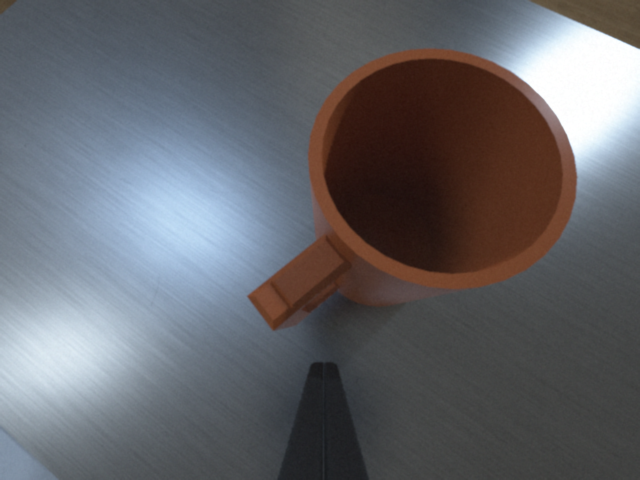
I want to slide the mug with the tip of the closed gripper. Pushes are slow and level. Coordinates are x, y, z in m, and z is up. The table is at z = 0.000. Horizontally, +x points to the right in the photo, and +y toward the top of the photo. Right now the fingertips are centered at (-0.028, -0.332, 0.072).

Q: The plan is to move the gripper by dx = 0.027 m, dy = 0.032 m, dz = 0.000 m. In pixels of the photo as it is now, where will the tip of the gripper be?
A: (405, 264)

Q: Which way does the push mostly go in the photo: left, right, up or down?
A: up

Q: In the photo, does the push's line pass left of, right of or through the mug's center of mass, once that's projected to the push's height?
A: Right of it

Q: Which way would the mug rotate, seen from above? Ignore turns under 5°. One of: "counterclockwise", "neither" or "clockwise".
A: counterclockwise

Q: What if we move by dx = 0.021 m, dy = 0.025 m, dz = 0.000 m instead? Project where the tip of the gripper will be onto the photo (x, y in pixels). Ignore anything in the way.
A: (388, 285)

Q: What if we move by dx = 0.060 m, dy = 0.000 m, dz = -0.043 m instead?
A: (461, 353)

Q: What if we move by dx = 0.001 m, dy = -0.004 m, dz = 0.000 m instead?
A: (328, 383)

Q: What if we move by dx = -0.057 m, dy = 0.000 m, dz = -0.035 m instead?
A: (187, 355)

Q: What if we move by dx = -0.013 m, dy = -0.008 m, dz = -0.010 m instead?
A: (283, 389)

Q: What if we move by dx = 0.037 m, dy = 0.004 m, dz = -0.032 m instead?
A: (415, 347)

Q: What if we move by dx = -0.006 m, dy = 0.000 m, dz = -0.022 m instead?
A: (307, 360)

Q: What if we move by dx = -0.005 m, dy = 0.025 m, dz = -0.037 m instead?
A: (311, 294)
